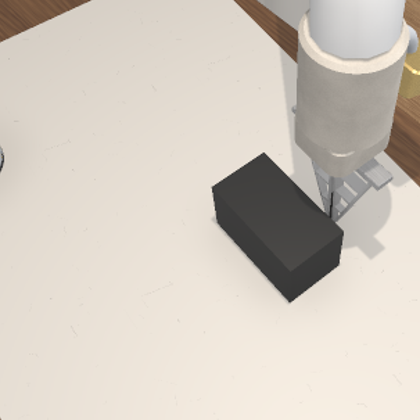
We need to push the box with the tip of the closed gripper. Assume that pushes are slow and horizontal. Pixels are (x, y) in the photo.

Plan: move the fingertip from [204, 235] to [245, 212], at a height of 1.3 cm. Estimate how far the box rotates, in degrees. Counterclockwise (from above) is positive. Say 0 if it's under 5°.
-17
